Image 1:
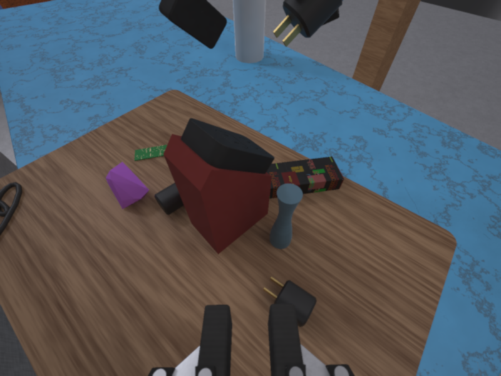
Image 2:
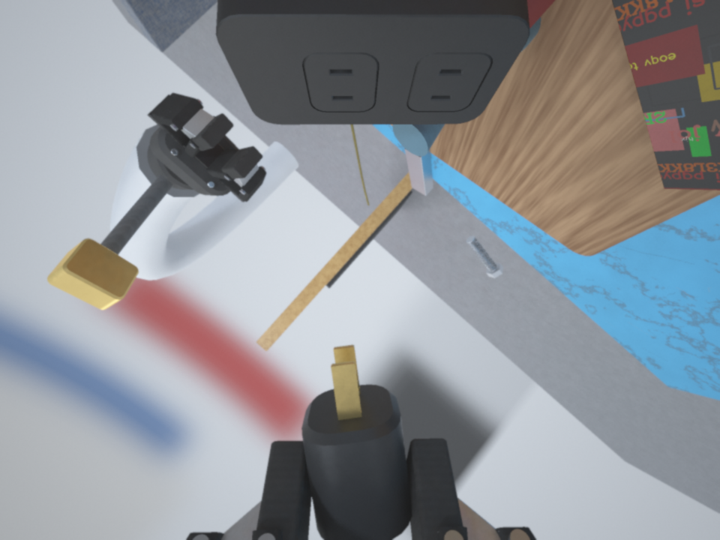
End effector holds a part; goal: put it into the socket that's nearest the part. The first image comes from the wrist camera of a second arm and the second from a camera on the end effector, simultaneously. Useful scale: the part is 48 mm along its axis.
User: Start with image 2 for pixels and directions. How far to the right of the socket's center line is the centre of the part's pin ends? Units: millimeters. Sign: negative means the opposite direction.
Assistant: 0

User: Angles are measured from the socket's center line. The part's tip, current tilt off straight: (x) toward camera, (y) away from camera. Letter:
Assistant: x

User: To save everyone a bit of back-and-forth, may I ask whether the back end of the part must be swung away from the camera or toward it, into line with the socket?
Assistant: Toward

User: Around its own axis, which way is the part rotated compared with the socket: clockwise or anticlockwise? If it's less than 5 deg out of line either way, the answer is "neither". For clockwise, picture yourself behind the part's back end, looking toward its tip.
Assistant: neither

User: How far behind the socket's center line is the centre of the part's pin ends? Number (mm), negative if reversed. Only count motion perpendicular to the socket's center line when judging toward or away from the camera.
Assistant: -4

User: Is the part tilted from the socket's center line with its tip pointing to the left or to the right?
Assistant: Left
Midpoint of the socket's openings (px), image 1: [231, 139]
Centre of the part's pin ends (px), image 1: [279, 39]
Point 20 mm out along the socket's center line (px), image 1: [242, 118]
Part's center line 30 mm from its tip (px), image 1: [310, 5]
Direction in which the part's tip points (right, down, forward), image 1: [-0.71, 0.63, 0.32]
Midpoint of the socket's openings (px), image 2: [342, 86]
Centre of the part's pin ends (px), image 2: [343, 353]
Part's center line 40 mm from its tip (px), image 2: [361, 482]
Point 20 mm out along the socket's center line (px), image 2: [342, 143]
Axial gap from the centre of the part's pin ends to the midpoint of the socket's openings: 85 mm
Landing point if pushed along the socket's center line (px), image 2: [341, 77]
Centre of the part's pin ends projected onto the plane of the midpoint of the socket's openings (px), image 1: [229, 136]

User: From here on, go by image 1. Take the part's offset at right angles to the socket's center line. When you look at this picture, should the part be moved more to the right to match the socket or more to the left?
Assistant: right

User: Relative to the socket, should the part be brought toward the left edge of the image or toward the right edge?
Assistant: It should be brought toward the right edge.
